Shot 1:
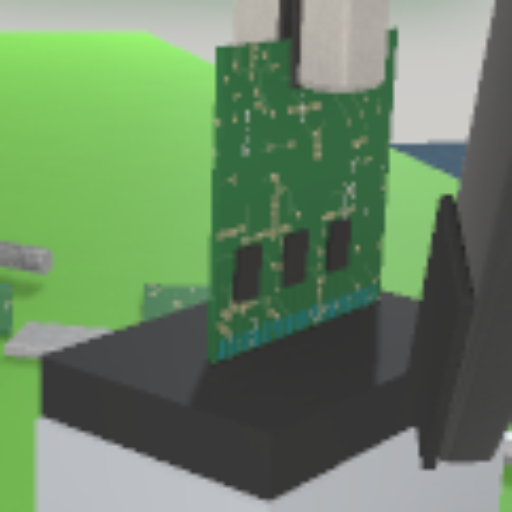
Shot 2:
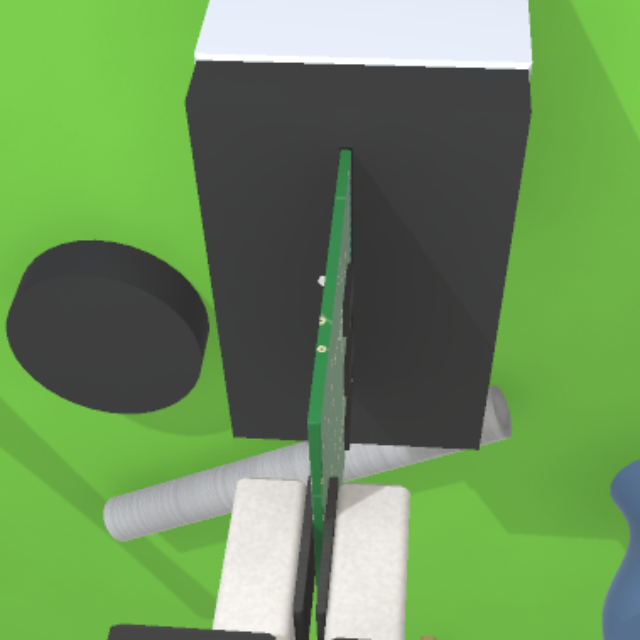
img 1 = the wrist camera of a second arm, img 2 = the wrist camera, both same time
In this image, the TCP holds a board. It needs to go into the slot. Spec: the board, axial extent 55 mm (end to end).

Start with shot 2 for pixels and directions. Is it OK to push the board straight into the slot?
Yes. It's lined up and straight, so guide it straight in.
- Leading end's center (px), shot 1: [299, 329]
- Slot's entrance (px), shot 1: [298, 329]
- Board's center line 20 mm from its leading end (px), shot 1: [304, 225]
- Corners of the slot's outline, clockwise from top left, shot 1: [204, 362], [371, 299], [380, 301], [213, 365]
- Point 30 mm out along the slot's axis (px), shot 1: [307, 173]
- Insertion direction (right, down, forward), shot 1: [-0.03, 0.96, 0.27]
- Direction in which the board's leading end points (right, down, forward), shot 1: [-0.03, 0.96, 0.27]
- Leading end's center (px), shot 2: [347, 281]
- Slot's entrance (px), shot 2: [346, 281]
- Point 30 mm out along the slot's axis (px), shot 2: [332, 412]
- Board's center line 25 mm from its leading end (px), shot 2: [335, 389]
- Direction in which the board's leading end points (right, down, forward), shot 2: [0.08, -0.79, 0.60]
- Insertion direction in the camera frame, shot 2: [0.08, -0.79, 0.60]
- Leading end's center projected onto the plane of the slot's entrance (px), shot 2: [347, 280]
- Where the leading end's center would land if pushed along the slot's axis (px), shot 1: [299, 329]
